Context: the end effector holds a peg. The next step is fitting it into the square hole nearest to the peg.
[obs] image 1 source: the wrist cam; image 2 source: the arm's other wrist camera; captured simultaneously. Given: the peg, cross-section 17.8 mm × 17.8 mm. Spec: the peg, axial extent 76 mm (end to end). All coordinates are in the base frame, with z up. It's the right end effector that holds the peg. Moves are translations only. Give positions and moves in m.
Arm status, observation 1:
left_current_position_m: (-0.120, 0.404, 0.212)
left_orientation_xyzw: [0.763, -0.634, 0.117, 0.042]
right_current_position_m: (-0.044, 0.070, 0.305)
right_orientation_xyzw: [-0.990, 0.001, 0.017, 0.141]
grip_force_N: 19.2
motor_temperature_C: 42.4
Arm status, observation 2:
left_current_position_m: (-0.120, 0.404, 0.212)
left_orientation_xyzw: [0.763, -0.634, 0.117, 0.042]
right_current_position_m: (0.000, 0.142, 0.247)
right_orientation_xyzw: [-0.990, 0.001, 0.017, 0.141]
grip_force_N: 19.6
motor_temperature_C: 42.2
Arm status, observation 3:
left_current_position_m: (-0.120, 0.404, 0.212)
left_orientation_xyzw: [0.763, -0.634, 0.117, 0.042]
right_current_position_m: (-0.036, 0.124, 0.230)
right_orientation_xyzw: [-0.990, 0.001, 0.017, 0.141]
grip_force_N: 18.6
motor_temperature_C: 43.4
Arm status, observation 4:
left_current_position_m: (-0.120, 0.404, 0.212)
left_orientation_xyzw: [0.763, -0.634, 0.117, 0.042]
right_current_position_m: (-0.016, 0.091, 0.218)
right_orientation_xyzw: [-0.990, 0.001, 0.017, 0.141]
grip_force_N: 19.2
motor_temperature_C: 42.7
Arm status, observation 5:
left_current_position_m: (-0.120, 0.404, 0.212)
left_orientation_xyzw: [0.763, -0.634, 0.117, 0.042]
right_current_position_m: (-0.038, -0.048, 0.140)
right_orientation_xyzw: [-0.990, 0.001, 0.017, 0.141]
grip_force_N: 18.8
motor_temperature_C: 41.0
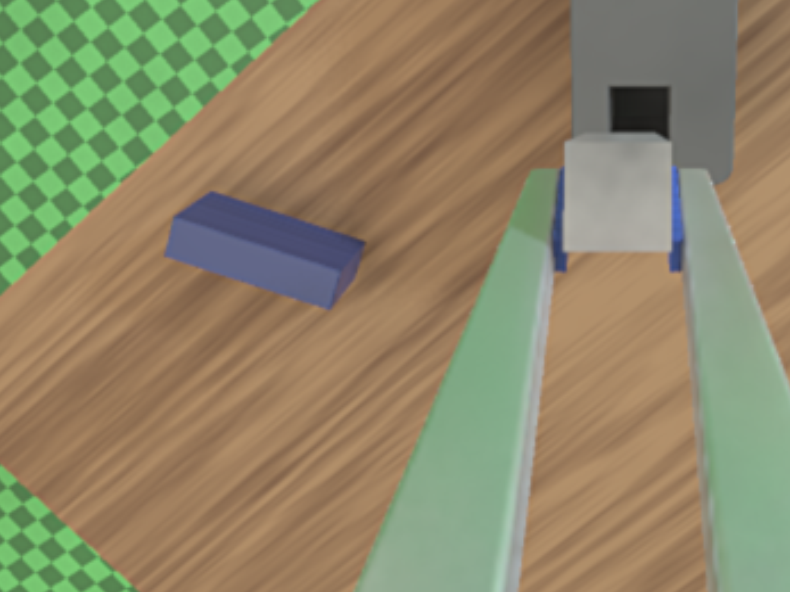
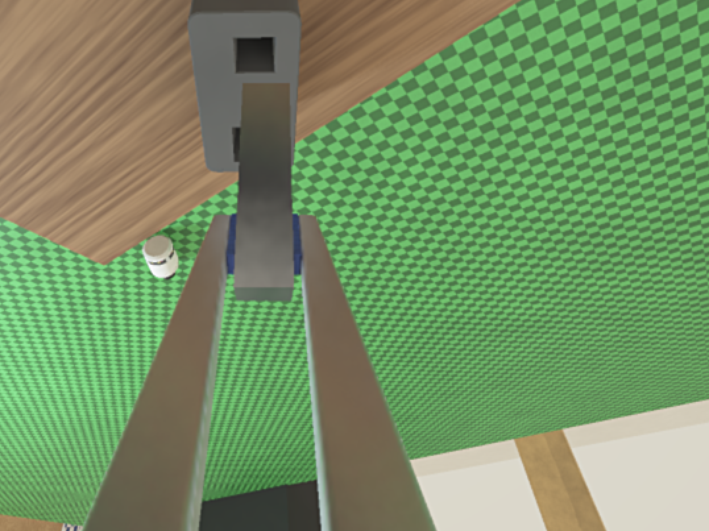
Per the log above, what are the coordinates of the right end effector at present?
(-0.038, -0.048, 0.140)
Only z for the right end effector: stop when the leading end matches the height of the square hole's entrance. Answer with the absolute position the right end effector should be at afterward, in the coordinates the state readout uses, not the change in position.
(-0.038, -0.048, 0.104)
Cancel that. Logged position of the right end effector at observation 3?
(-0.036, 0.124, 0.230)
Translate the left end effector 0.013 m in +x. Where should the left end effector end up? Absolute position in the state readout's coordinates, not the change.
(-0.107, 0.404, 0.212)
